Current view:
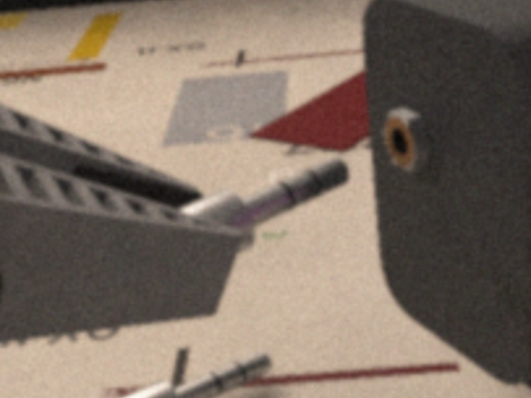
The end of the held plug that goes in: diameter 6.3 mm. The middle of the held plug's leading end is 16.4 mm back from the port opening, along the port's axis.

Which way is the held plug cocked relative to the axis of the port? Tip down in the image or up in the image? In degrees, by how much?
7 deg up
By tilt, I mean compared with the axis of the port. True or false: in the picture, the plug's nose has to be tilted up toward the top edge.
False
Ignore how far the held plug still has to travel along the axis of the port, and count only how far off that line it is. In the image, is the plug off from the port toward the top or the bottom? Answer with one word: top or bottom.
bottom
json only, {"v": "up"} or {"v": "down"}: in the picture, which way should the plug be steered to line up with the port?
{"v": "up"}
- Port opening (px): (399, 141)
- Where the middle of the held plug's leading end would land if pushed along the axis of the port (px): (406, 149)
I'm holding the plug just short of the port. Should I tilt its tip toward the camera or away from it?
Toward the camera.
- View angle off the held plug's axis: 52 deg
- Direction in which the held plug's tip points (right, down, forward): [0.74, -0.32, 0.60]
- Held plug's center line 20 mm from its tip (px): (271, 202)
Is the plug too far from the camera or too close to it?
Too close to the camera, by 2 mm.
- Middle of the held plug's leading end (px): (342, 169)
